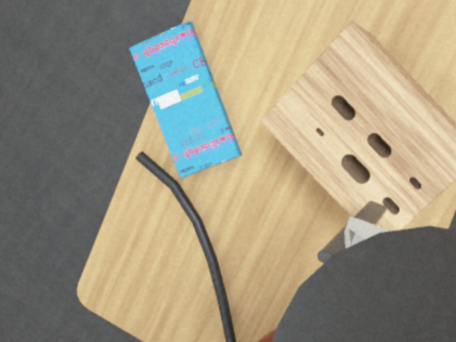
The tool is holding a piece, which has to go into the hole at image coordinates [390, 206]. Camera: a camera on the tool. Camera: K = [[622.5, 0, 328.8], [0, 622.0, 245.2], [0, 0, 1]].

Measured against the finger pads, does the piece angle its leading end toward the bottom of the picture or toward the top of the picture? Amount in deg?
up, 1 degree
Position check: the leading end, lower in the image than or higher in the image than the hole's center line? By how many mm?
higher, 4.6 mm
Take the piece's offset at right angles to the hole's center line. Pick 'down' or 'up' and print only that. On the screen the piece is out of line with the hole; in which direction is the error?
up
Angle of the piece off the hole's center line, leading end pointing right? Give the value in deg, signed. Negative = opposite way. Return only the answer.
1
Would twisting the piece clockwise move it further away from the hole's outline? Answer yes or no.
No
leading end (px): (376, 207)
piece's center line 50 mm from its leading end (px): (351, 236)
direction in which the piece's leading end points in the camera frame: [0.22, -0.23, 0.95]
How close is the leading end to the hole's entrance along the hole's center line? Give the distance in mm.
Can't tell exactly when looking along the axis: probably 17 to 45 mm. A look from the side would settle it.
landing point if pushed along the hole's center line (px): (387, 195)
